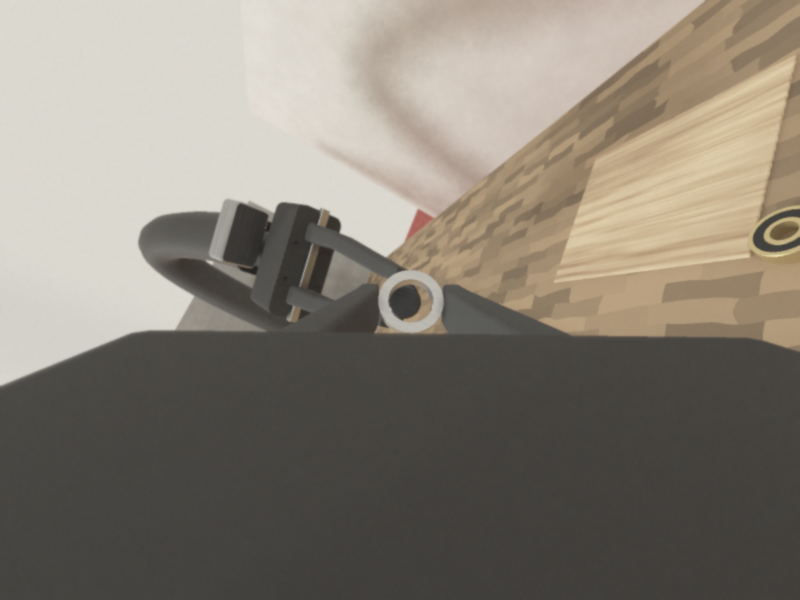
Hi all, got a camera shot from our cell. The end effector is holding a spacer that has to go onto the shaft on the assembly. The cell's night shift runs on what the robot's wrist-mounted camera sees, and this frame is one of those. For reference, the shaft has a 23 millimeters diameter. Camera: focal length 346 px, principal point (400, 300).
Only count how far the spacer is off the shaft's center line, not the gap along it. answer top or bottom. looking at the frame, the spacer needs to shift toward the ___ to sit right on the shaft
bottom
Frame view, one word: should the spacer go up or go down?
down
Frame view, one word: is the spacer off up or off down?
up
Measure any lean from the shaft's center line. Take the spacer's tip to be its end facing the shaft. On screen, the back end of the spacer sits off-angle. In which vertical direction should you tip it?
Down
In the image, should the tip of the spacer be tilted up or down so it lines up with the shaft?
up
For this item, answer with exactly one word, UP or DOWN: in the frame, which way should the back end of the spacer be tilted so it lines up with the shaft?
DOWN
